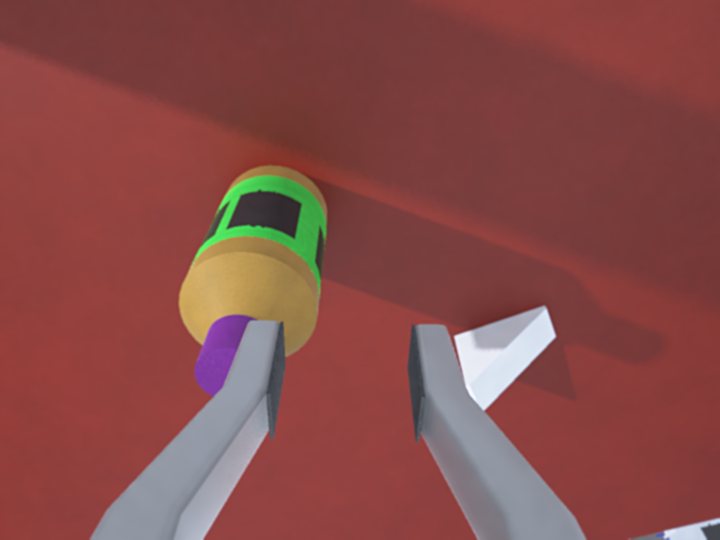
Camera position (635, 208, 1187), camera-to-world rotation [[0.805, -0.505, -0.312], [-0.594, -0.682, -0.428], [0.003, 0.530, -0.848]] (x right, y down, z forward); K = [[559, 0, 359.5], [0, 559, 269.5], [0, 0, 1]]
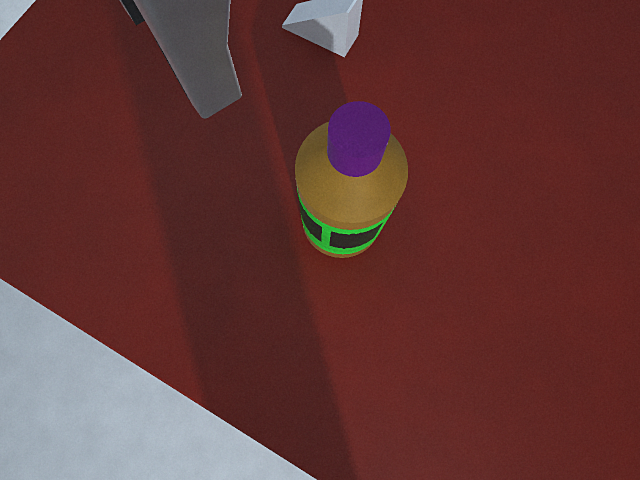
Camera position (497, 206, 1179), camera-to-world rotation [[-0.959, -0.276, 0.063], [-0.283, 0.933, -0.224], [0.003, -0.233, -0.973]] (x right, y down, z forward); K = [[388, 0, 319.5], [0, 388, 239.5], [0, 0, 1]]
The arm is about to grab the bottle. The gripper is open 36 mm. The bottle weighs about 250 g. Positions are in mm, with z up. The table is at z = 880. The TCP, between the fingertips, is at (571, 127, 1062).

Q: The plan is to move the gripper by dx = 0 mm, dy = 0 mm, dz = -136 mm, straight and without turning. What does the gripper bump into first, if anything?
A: Nothing

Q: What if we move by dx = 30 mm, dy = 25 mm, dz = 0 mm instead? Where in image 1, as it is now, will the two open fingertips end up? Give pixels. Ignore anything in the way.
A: (311, 225) and (454, 229)

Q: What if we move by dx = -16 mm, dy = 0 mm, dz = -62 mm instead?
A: (271, 260) and (363, 263)

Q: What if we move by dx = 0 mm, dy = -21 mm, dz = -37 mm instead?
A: (333, 312) and (432, 315)

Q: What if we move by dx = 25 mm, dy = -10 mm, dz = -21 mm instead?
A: (372, 283) and (486, 286)
